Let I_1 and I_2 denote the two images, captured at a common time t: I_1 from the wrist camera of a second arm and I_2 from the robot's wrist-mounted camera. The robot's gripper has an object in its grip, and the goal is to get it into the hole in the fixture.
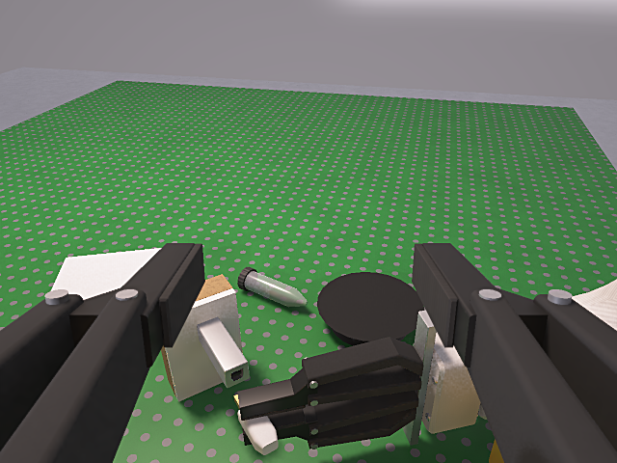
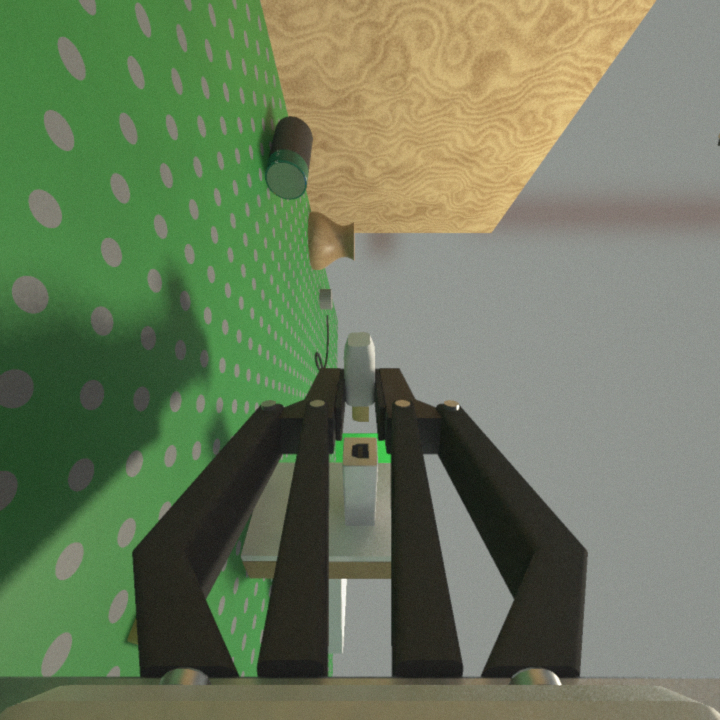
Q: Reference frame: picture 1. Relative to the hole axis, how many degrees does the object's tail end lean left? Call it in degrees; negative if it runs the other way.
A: 0
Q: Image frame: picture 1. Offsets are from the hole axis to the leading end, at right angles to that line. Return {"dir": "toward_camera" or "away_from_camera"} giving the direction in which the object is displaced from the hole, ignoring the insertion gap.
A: {"dir": "toward_camera"}
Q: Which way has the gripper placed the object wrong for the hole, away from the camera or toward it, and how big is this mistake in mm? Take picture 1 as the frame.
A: Toward the camera, 1.7 mm.
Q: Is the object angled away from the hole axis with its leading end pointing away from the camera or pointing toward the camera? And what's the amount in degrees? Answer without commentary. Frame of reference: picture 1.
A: Toward, 1 degree
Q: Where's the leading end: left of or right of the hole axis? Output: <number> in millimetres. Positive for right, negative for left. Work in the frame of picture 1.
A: -5.6
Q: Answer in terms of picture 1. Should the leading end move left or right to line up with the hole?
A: Right
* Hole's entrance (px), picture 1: [237, 375]
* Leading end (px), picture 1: [240, 396]
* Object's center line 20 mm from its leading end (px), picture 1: [254, 420]
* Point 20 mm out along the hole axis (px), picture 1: [250, 396]
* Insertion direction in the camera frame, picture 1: [-0.52, -0.44, 0.73]
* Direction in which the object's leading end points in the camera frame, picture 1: [-0.52, -0.45, 0.72]
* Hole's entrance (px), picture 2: [360, 450]
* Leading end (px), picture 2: [360, 415]
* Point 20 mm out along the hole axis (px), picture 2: [360, 420]
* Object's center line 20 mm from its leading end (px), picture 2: [359, 381]
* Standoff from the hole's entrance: 17.1 mm
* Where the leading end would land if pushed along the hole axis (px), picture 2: [360, 441]
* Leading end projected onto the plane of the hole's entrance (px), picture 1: [229, 378]
